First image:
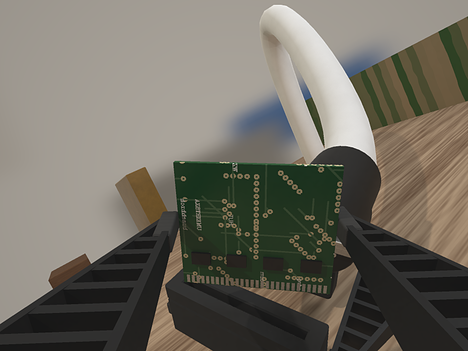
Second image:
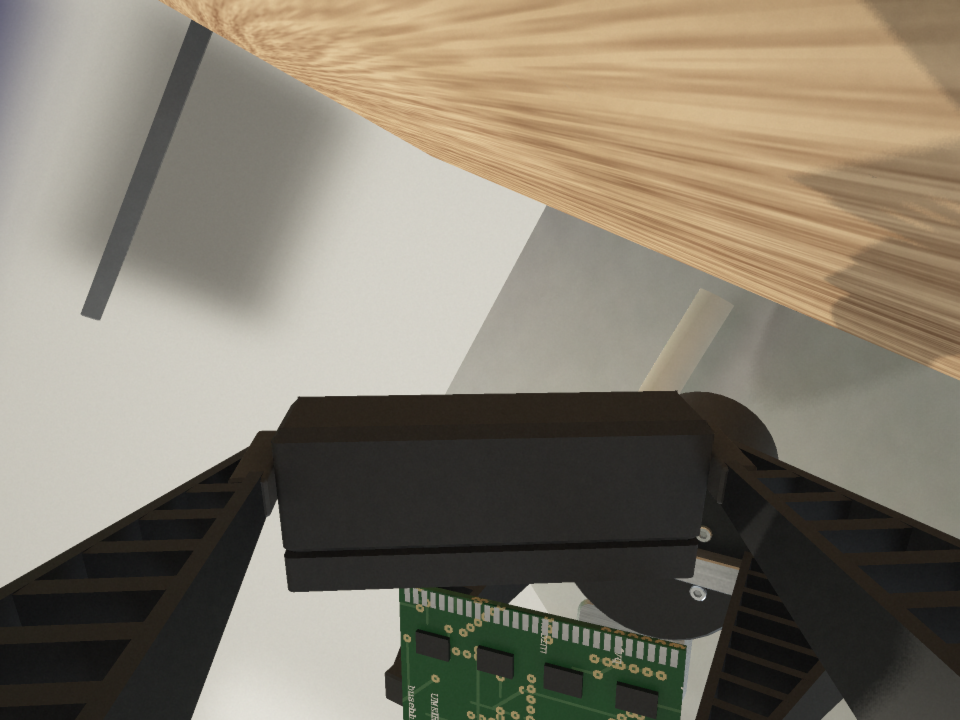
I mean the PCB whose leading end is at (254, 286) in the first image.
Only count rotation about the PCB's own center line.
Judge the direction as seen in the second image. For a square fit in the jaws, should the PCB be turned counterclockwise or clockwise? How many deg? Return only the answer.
Clockwise, 10°
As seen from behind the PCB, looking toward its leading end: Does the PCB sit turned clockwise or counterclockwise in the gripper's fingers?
Clockwise
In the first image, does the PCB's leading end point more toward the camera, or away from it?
Away
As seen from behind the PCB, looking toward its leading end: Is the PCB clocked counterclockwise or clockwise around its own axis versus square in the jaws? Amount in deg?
Clockwise, 10°
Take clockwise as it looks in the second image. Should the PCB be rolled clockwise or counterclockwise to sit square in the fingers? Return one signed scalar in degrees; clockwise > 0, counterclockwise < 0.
10
